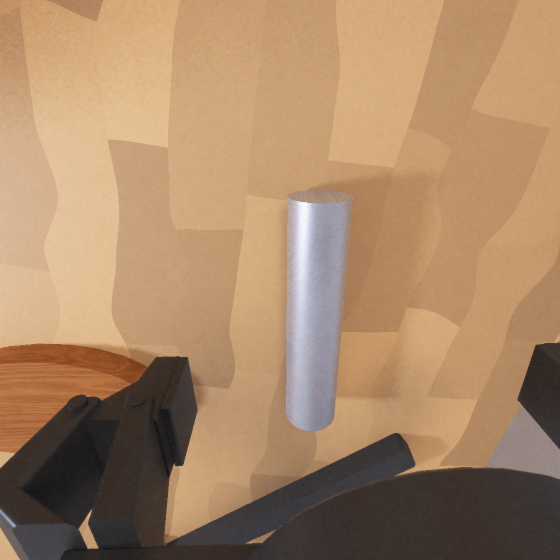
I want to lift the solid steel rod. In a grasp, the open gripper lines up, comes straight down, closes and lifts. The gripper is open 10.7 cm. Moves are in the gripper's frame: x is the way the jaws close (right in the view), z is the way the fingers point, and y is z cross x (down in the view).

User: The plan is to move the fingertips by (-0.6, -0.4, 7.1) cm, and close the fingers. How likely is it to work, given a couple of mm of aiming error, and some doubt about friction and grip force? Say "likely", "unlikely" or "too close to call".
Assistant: unlikely
